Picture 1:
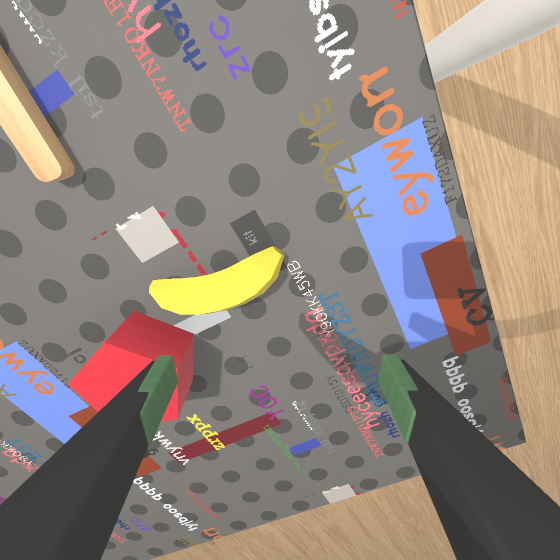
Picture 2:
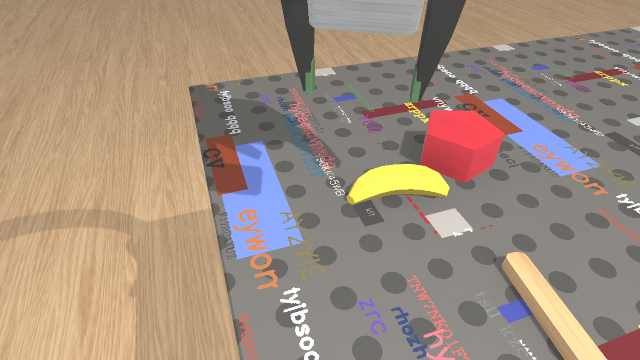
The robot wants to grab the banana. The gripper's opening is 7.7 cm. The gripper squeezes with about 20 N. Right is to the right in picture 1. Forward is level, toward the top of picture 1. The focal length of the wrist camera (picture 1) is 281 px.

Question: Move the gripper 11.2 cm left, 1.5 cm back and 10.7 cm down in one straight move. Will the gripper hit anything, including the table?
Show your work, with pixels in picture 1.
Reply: Path of the gripper's tip: (278, 368) to (128, 285)
Height above the table: 10.9 cm to 0.1 cm
After 12.0 cm, a finger hits the banana at (214, 299).
Answer: Yes

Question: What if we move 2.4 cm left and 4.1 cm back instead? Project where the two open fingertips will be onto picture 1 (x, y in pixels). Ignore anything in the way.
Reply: (135, 443) and (311, 442)

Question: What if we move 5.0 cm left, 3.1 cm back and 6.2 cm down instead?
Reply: (136, 339) and (260, 339)
